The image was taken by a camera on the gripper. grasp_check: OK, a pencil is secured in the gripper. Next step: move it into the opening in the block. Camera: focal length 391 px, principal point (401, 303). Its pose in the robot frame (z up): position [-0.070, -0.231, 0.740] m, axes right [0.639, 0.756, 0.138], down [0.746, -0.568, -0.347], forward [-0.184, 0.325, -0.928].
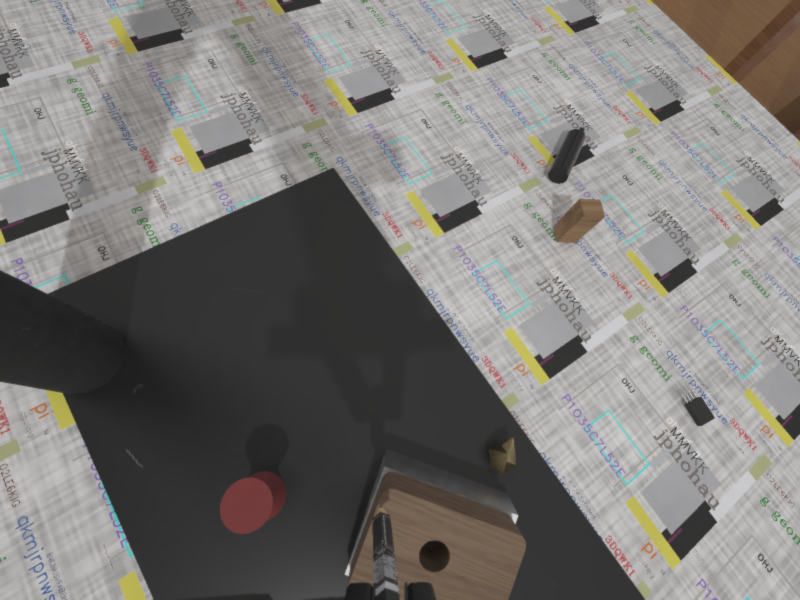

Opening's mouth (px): (434, 556)
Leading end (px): (380, 506)
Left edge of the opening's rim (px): (418, 557)
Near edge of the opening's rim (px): (433, 540)
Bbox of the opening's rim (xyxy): [418, 540, 449, 572]
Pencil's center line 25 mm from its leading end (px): (382, 530)
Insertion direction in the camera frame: [-0.02, 0.03, 1.00]
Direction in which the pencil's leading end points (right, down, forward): [-0.08, 0.05, 1.00]
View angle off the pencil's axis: 24.7 deg
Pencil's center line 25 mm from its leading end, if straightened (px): (379, 531)
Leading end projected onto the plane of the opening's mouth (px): (380, 505)

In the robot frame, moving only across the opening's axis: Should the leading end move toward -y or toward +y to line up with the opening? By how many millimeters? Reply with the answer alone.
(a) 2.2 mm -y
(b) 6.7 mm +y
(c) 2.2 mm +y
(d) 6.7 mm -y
b

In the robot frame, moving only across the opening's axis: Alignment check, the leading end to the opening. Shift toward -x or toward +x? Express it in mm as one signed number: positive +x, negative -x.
40.9

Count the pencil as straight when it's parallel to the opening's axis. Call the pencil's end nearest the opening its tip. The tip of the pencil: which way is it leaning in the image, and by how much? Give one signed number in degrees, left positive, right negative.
3.6°

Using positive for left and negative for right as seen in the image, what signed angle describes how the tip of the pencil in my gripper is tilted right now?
3.6°

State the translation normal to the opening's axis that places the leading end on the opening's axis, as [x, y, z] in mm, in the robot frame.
[40.9, 6.7, -5.4]

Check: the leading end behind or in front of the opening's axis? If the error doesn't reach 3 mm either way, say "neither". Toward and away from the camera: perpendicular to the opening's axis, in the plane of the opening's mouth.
In front

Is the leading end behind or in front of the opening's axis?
In front

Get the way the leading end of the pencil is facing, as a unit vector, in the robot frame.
[-0.20, 0.23, -0.95]

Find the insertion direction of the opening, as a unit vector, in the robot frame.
[-0.17, 0.29, -0.94]
